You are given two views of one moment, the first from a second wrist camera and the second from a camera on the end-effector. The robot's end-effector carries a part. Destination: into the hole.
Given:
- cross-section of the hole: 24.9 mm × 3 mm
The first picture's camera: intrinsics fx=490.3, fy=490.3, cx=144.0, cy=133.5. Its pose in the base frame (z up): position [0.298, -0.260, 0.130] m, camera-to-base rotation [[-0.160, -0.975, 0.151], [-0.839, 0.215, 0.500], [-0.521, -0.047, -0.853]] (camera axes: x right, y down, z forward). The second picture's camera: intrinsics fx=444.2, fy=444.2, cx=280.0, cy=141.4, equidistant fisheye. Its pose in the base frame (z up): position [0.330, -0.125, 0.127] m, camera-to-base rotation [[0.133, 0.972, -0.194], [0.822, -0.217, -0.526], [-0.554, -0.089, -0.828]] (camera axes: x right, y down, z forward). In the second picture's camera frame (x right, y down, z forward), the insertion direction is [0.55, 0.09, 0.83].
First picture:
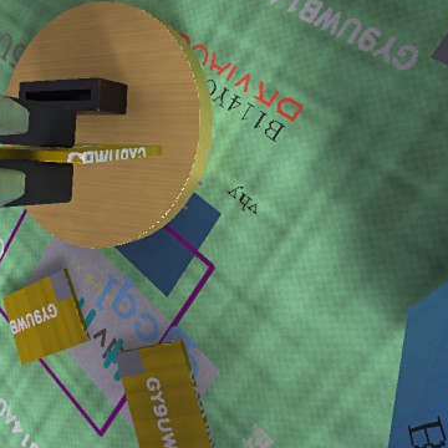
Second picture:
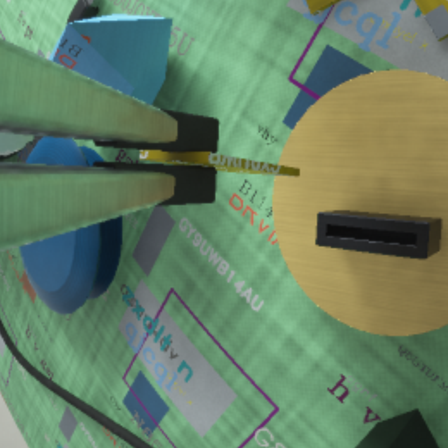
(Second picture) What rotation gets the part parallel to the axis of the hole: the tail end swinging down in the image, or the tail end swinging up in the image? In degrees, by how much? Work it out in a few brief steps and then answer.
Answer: Leading end at [263, 170]
30 mm back along its center line: [177, 157]
If it were straight, that would be at [182, 165]
The difference has a component of 8.7 px up in the image
At about 4.57 px/mm, that's 8.7 / 4.57 = 1.9 mm
Its tail end leans asin(1.9 / 30) = 4° that way, so its leading end points down in the image
Answer: 4° down
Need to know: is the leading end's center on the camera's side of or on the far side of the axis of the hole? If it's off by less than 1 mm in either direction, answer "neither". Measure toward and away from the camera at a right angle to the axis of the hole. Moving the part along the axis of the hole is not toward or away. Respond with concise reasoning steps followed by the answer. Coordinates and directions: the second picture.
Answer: The second picture: leading end at [263, 170], hole at [369, 235]
The first picture: leading end at [119, 148], hole at [56, 95]
Let g be the gap along the axis, d the offset away from the second picture's camera, and s the offset downward in the second picture
s ≈ -18.4 mm
In the second picture it looks 23.1 mm out along the axis: 0.39 g + 0.9 d + 0.19 s = 23.1
In the first picture it looks -17.0 mm out along the axis: 0.67 g - 0.71 d + 0.21 s = -17.0
Solving: g = 8.0 mm, d = 26.1 mm
Answer: Far side
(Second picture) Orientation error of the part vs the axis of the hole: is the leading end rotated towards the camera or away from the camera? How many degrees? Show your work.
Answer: If it were straight, the part would be seen about 36° from end-on
It's seen about 39° from end-on
Its tail end leans 39 - 36 = 3° away from the camera, so its leading end points towards the camera
Answer: 3° towards
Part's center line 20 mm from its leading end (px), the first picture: [69, 152]
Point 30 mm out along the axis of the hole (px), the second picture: [310, 249]
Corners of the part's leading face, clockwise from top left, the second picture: [231, 165], [300, 168], [299, 176], [230, 172]
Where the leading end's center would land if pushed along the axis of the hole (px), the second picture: [279, 171]
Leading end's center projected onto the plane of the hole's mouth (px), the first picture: [136, 149]
